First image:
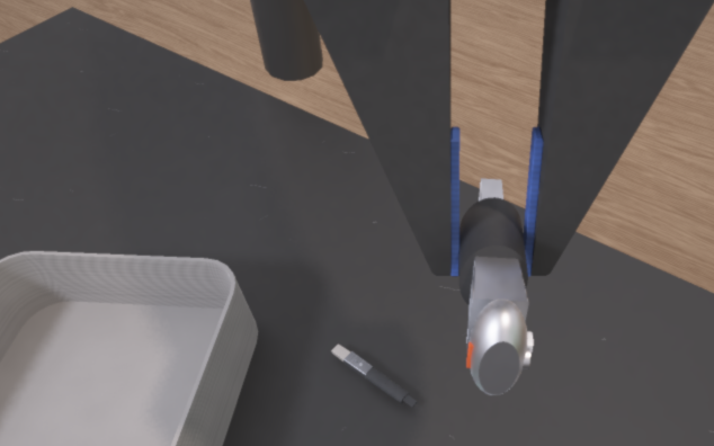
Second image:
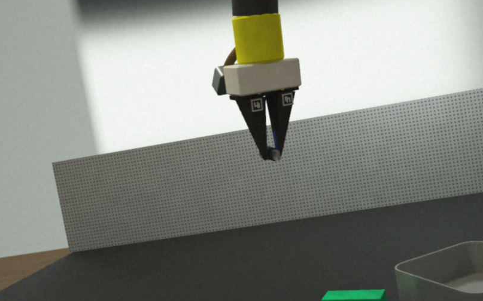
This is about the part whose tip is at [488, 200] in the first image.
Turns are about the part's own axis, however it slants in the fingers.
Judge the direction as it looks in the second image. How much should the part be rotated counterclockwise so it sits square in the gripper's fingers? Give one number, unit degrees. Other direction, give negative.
-4

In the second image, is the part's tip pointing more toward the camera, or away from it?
Toward

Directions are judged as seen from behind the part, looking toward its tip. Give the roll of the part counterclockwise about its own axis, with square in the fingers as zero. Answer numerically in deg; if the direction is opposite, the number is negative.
-4

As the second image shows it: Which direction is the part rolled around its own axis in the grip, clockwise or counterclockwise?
Counterclockwise
